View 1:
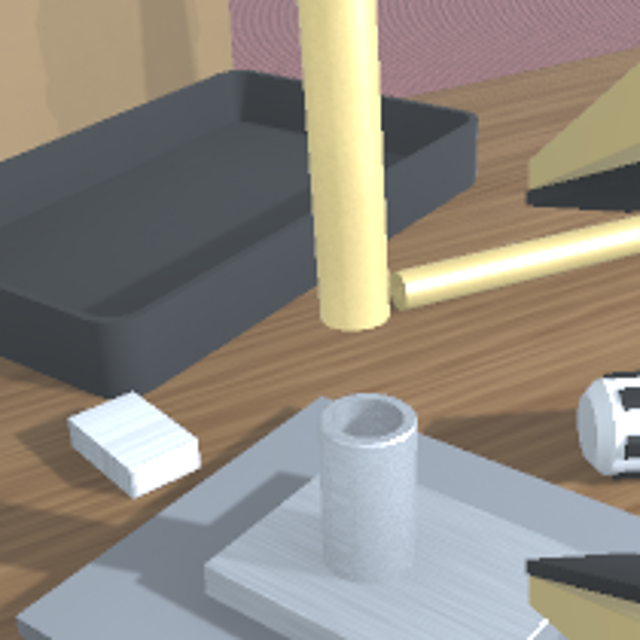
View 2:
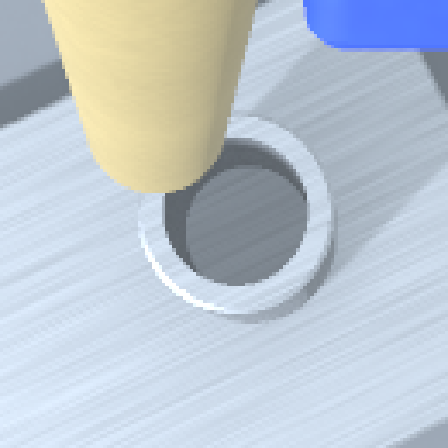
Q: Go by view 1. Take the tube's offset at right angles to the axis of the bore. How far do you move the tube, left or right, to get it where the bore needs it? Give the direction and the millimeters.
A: 2 mm right
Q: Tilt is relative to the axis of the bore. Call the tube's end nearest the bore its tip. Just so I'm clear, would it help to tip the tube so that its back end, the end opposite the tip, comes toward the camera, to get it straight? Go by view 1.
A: Yes
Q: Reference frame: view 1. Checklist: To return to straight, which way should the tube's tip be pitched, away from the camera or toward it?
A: The tip should be pitched 4° away from the camera.
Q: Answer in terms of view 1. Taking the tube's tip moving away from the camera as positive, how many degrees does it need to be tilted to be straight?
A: 4°
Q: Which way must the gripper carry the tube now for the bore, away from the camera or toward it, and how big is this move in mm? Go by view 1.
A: Away from the camera, 7 mm.
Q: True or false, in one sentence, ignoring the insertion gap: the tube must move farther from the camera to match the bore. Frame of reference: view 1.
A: True, it must move farther from the camera.
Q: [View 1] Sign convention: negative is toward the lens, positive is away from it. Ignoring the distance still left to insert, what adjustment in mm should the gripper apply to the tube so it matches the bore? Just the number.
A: 7
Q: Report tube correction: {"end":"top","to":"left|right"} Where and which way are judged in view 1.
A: {"end":"top","to":"right"}
